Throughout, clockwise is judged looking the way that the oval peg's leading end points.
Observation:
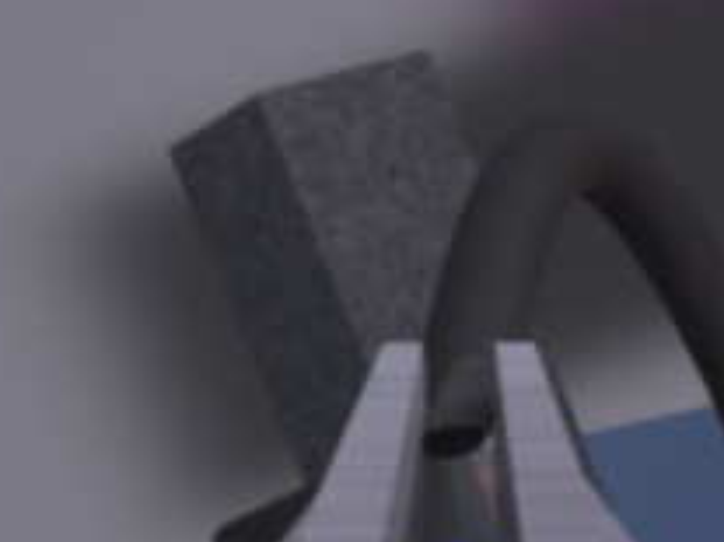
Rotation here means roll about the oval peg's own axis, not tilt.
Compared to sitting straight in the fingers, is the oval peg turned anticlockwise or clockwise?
Anticlockwise
